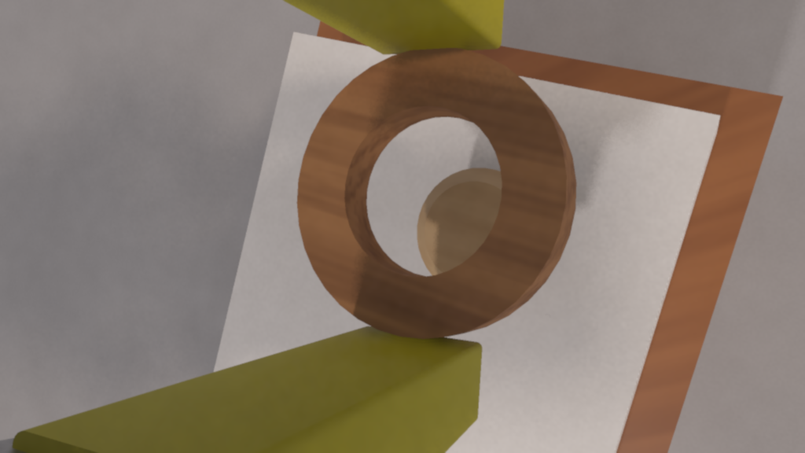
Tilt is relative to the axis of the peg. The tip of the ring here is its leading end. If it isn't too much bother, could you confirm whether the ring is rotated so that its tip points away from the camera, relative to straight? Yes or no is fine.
No
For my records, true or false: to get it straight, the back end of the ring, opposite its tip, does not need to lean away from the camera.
True
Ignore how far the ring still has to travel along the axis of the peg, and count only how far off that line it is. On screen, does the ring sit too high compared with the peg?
Yes
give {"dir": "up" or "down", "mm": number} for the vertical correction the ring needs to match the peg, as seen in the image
{"dir": "down", "mm": 4.4}
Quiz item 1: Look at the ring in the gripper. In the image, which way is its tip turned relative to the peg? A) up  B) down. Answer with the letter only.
B
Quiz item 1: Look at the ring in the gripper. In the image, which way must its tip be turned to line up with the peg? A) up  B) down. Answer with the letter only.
A
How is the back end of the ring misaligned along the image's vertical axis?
Tilted up
